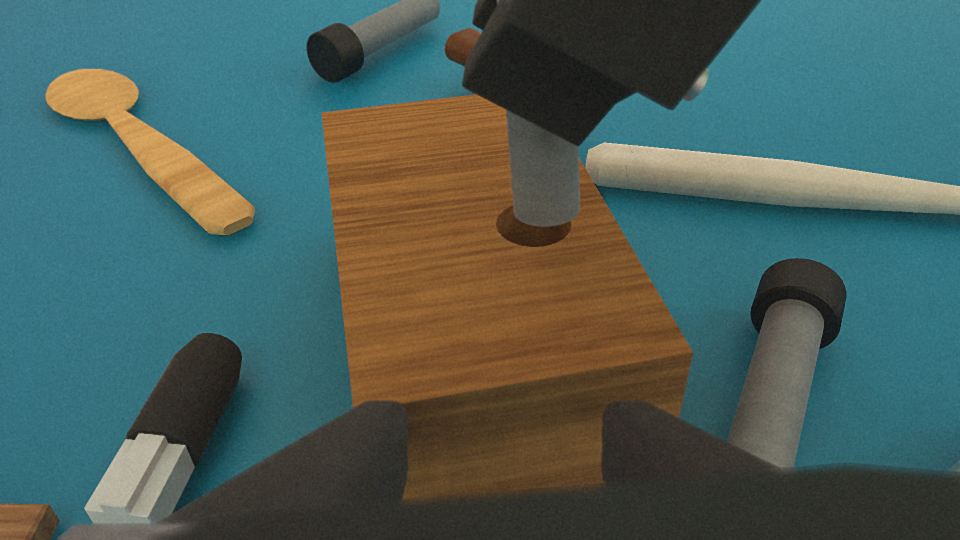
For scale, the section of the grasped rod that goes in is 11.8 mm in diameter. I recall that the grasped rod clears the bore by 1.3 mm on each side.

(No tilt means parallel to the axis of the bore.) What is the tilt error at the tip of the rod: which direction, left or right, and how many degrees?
Right, 5°

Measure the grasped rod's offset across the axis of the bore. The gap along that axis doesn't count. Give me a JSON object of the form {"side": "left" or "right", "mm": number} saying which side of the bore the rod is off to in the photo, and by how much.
{"side": "right", "mm": 2.3}

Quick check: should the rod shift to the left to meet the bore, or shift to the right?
It should shift to the left.

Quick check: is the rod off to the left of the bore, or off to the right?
It's off to the right.

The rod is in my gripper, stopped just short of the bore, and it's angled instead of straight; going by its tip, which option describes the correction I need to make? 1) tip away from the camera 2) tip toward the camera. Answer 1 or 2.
1

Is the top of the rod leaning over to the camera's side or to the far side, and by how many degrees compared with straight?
To the far side, 6 degrees.

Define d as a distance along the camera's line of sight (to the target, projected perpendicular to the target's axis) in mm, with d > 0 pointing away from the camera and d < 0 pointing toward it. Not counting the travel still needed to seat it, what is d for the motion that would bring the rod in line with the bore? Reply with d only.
6.3
